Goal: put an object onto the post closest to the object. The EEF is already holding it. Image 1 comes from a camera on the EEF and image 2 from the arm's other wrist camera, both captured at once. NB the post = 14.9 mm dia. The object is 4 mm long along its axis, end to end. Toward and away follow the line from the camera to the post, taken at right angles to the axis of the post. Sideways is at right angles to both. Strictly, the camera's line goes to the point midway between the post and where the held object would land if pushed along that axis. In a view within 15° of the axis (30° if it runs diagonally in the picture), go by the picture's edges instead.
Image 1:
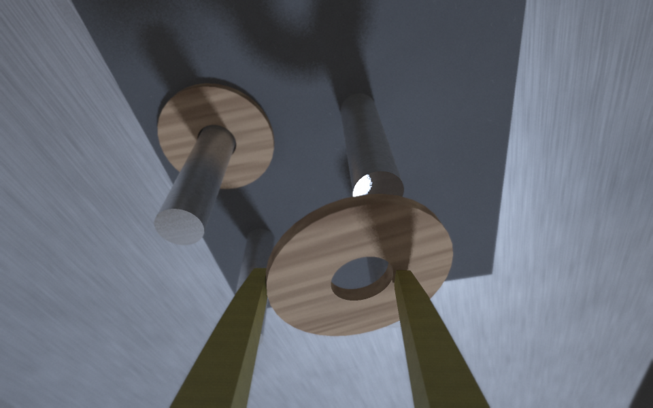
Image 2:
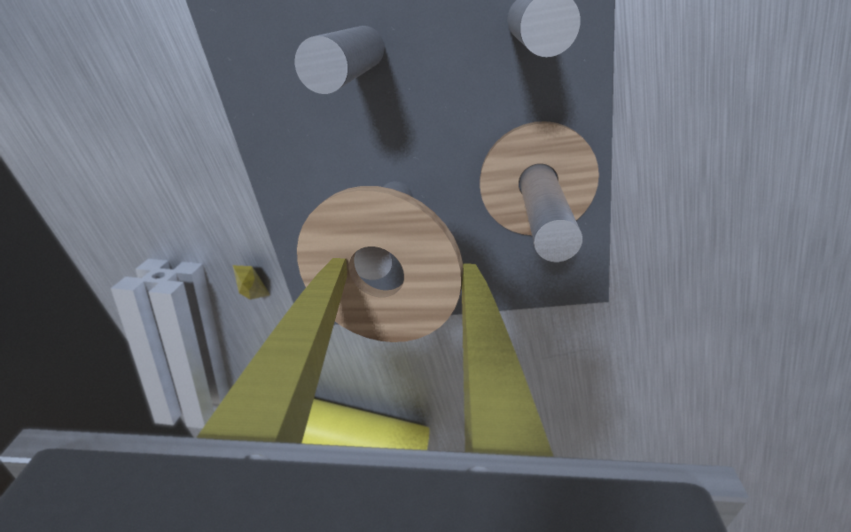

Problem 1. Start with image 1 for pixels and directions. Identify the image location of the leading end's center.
(358, 268)
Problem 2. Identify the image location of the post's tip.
(378, 192)
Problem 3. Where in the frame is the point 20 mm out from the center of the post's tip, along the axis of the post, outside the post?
(390, 239)
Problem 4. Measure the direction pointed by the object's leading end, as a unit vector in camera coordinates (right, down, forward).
[-0.18, -0.60, 0.78]
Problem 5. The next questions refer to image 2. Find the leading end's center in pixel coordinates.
(380, 265)
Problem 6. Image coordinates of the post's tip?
(370, 260)
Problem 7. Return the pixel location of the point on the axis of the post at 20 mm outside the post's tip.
(357, 292)
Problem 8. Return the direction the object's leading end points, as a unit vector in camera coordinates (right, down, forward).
[0.24, -0.47, 0.85]
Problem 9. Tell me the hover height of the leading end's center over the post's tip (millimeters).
20
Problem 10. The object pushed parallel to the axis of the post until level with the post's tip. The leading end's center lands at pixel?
(391, 235)
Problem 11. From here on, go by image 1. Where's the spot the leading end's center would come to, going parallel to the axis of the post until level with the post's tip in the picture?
(351, 219)
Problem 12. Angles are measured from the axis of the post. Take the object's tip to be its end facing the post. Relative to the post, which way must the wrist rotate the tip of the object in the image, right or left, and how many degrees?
Right, 9 degrees
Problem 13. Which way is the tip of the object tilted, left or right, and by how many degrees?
Left, 9 degrees
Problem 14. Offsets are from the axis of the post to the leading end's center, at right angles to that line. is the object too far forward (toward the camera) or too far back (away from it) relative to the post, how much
too far back, 8 mm
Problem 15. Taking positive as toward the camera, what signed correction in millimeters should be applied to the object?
+8 mm
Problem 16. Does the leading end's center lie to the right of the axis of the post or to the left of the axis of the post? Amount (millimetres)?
9 mm left
